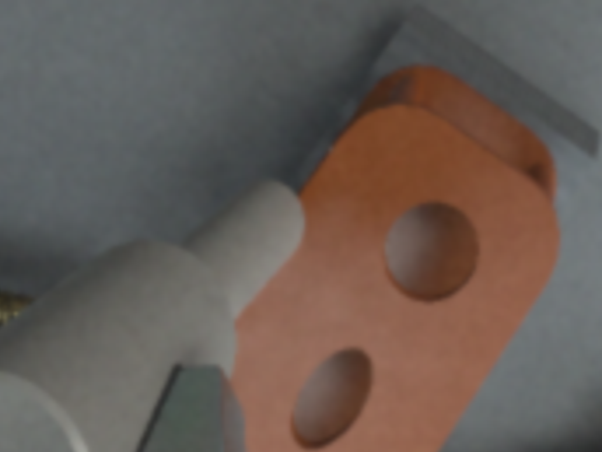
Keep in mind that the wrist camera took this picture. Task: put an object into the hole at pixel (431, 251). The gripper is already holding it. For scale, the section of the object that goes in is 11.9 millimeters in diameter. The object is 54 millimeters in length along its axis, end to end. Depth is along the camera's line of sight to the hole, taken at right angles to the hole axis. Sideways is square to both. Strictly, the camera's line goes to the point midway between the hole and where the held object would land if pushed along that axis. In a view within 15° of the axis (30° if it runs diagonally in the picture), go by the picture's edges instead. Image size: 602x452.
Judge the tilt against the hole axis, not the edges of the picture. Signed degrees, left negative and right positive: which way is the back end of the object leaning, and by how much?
-8.3°
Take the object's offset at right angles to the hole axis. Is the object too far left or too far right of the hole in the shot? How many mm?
Left, 25 mm
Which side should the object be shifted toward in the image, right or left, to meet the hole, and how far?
Right, 25 mm
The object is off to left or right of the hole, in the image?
Left
